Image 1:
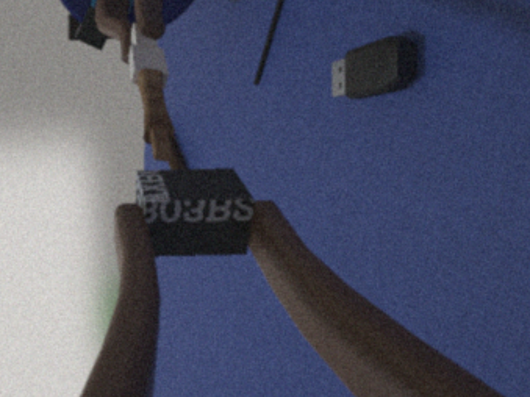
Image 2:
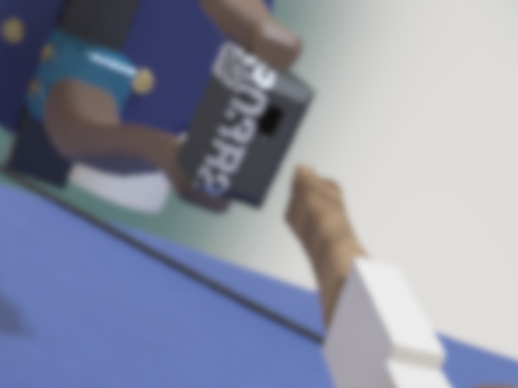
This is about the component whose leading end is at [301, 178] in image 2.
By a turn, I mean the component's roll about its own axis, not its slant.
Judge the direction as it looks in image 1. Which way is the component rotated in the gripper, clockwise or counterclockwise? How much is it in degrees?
16.7° counterclockwise
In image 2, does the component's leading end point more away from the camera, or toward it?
Away
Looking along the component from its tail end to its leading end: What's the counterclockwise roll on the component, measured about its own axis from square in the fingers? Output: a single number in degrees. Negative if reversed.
-16.7
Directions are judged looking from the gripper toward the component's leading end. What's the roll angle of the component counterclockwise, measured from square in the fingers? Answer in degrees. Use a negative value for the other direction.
-16.7
